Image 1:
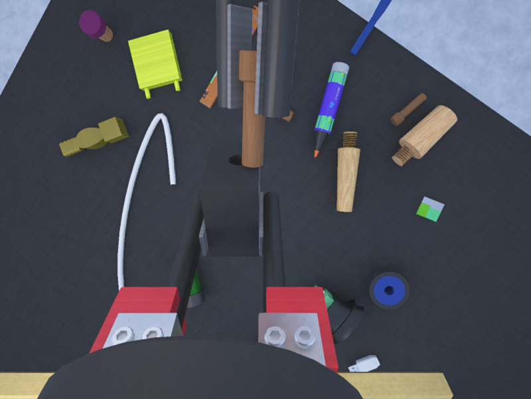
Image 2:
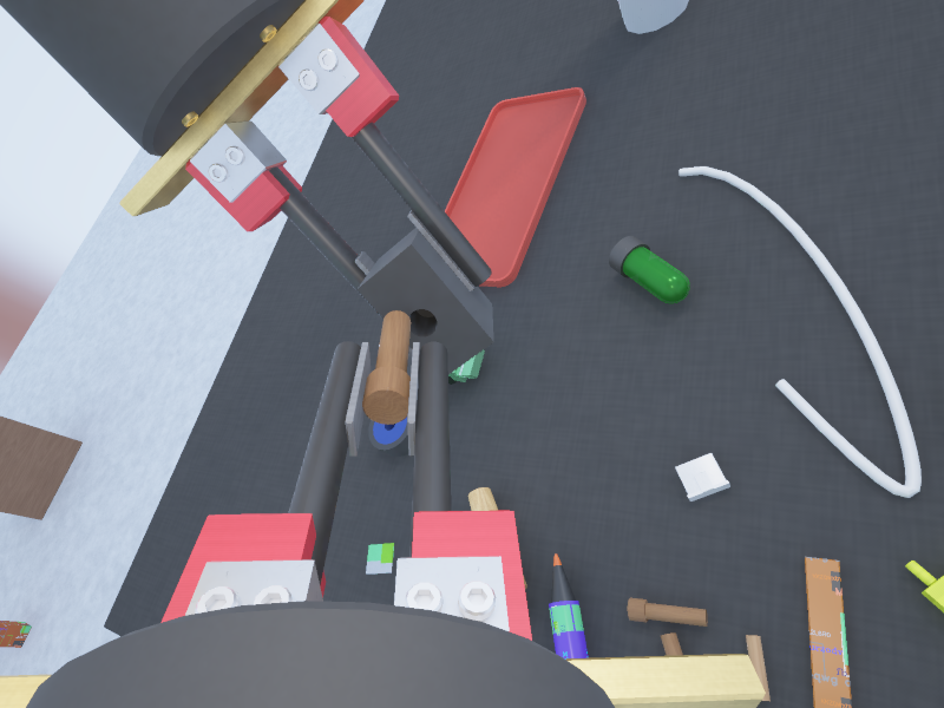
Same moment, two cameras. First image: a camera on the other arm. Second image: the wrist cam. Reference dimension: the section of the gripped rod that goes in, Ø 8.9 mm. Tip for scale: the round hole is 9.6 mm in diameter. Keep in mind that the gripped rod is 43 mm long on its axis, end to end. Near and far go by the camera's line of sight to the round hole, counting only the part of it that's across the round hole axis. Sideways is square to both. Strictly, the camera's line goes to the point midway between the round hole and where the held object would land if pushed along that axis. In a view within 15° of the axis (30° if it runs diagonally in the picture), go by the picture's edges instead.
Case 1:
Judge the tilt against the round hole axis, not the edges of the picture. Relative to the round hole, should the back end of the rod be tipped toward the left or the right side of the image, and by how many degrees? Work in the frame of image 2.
Toward the left side, 7 degrees
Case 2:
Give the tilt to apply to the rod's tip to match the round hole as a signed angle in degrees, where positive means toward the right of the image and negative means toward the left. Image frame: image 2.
+7°
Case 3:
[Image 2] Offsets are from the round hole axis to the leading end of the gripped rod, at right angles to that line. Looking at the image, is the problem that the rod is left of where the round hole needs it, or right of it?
It's left of it.
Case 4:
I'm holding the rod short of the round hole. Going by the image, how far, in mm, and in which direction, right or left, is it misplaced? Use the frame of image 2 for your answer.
7.7 mm, left
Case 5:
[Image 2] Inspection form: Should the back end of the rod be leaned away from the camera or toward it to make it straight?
The back end should be leaned 8° toward the camera.
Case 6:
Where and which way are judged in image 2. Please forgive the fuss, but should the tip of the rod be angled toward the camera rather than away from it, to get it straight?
No
